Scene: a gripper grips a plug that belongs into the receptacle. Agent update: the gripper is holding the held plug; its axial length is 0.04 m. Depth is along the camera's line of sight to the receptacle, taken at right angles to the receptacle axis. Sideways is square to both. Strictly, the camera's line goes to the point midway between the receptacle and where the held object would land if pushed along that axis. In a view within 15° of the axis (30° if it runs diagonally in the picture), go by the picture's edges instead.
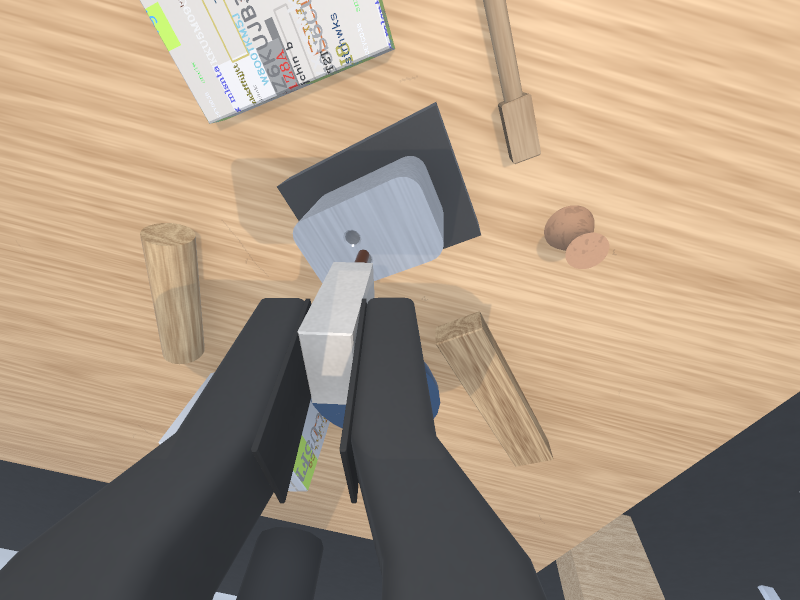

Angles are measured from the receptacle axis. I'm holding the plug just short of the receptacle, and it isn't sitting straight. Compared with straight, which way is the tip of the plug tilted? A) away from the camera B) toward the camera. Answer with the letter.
A

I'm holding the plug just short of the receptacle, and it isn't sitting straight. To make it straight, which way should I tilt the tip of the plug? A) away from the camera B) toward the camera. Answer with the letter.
B

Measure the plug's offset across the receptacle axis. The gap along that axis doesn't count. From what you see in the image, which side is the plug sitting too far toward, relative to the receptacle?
The right

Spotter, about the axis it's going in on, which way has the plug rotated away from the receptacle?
Clockwise

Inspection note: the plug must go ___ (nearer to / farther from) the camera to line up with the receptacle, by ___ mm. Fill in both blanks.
Farther from, 3.7 mm
